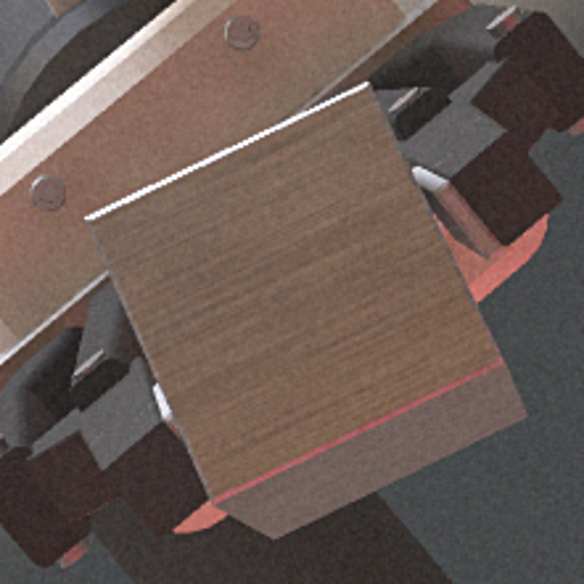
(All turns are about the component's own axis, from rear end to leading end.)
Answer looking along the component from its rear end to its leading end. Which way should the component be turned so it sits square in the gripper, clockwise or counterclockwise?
Clockwise
